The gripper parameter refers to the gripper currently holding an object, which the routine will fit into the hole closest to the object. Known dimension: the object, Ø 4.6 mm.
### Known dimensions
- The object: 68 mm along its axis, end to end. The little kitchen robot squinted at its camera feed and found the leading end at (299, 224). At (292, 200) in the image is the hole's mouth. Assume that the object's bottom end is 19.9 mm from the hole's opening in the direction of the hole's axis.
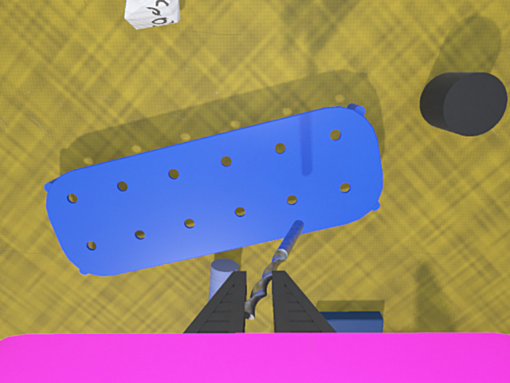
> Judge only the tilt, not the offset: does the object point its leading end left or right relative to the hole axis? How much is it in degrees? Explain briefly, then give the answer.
Leading end at (299, 224)
50 mm back along its center line: (265, 282)
If it were straight, that would be at (315, 287)
The difference has a component of 47.4 px left
At about 3.32 px/mm, that's 47.4 / 3.32 = 14.3 mm
Its rear end leans asin(14.3 / 50) = 17° that way, so its leading end points right
Answer: right, 17°

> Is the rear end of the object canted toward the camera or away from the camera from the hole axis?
toward

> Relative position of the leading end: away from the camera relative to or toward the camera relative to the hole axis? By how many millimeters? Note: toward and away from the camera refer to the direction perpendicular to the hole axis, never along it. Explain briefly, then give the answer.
Leading end at (299, 224), hole at (292, 200)
Gap along the axis ≈ 19.9 mm
Pushed straight in, it lands at (294, 208)
Its miss has a component of 9.3 px away from the camera
Scale that way ≈ 2.02 px/mm
Offset = 9.3 / 2.02 = 4.6 mm
Answer: away, 4.6 mm
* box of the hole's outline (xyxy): [286, 194, 297, 205]
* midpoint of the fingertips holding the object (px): (259, 281)
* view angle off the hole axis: 19°
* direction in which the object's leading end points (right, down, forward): [0.31, -0.29, 0.91]
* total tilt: 17°
